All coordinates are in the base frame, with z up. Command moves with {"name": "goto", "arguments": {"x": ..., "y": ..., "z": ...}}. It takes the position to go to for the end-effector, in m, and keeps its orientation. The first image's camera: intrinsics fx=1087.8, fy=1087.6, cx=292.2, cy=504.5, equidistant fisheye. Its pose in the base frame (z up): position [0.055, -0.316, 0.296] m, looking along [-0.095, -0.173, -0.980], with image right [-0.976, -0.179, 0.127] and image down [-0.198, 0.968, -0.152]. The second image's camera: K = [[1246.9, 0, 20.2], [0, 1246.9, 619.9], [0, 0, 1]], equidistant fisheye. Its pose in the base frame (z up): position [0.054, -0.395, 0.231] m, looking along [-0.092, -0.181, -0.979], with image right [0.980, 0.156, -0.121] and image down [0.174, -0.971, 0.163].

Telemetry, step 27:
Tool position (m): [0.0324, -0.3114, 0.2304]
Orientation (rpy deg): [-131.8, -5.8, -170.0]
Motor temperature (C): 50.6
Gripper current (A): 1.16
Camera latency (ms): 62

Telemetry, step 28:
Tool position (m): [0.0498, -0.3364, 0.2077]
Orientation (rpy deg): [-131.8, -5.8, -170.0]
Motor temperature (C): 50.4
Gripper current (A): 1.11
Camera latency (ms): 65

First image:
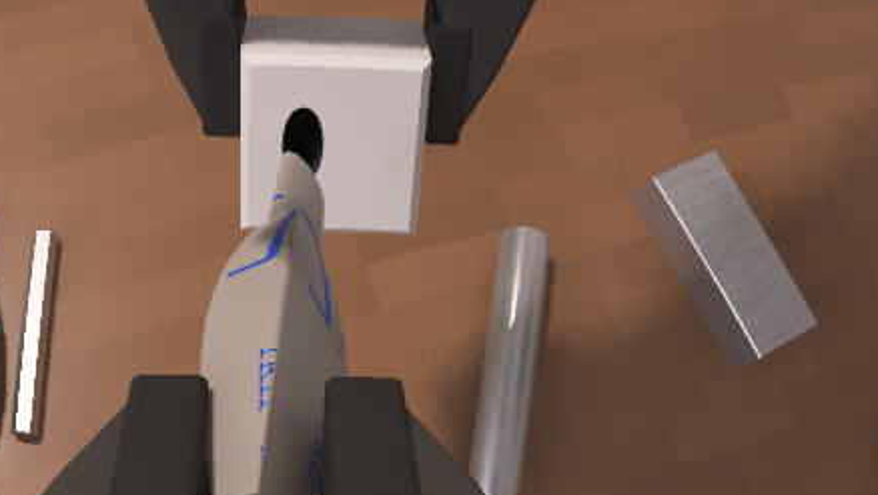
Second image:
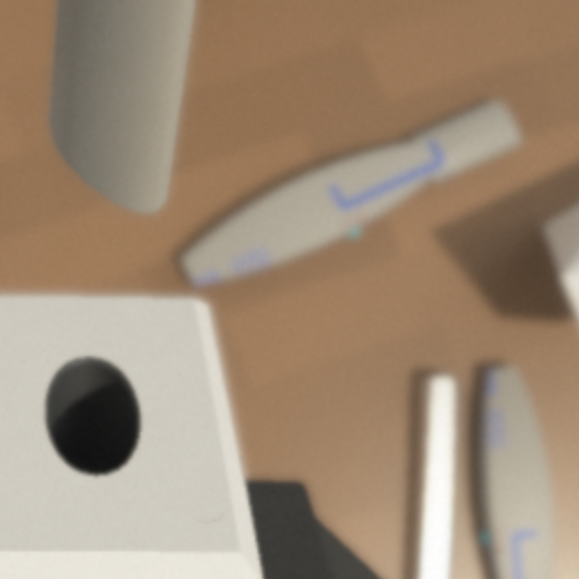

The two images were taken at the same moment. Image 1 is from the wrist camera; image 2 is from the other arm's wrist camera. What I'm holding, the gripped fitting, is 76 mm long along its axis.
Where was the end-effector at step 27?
[0.0324, -0.3114, 0.2304]
